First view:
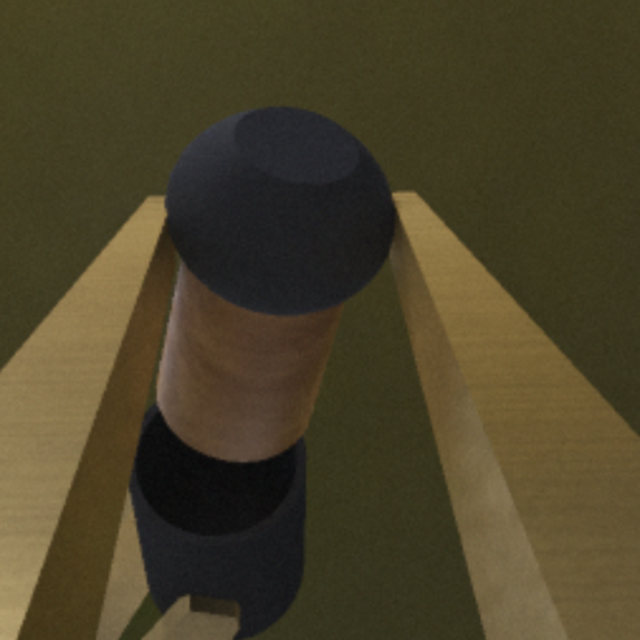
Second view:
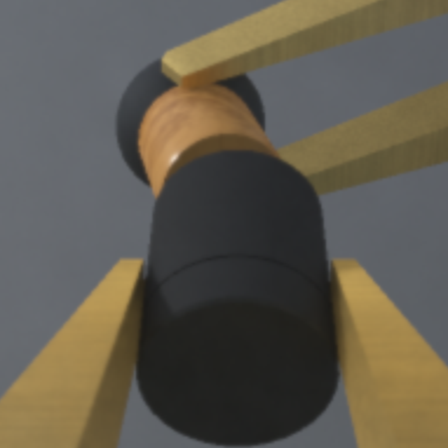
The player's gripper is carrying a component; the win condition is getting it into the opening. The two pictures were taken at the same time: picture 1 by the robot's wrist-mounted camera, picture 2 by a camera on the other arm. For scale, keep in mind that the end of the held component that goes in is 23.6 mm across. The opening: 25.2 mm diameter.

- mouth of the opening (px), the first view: [216, 457]
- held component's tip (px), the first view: [233, 401]
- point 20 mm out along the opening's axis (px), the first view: [210, 388]
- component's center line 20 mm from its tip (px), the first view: [257, 303]
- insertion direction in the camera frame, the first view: [0.00, 0.72, 0.70]
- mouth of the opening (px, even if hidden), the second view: [237, 221]
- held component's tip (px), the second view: [224, 193]
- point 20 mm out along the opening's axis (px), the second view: [237, 156]
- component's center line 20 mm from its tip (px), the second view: [205, 154]
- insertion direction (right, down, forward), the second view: [0.00, 0.54, -0.84]
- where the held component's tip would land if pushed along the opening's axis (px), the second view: [223, 235]
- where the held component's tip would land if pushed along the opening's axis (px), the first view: [235, 443]

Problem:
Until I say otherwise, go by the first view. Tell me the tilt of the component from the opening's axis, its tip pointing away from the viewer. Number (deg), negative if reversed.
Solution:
-11

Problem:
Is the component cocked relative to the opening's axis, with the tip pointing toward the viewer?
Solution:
yes

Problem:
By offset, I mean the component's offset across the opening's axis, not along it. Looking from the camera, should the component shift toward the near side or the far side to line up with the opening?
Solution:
Near side

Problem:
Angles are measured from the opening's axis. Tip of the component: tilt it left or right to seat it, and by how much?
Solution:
Right by 12°
